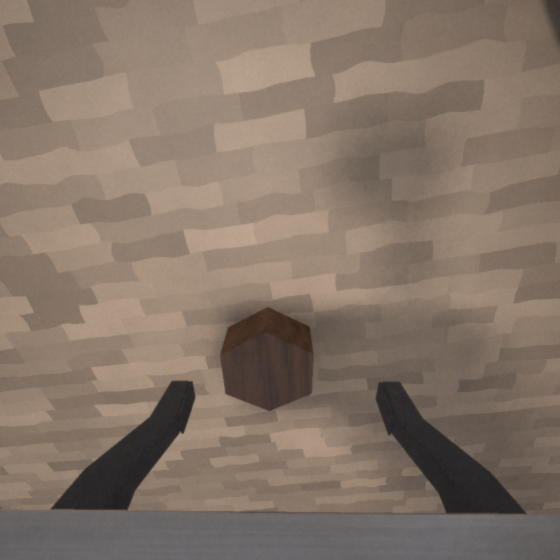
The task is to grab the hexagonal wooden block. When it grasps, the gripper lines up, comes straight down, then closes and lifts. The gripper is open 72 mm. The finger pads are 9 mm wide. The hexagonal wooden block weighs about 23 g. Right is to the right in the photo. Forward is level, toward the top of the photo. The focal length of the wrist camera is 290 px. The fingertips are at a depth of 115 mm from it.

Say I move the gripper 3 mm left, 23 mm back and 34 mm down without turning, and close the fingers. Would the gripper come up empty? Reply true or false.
false

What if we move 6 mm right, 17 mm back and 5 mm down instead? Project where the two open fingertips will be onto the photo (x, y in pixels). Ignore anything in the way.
(216, 409) and (381, 410)

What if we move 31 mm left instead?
(115, 388) and (297, 389)

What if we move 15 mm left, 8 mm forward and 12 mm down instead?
(164, 352) and (335, 353)

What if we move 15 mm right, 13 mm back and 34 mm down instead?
(245, 357) and (383, 357)

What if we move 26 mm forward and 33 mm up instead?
(145, 418) and (430, 420)

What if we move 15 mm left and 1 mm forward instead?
(157, 387) and (340, 388)

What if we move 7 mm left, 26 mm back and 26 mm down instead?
(202, 386) and (342, 387)
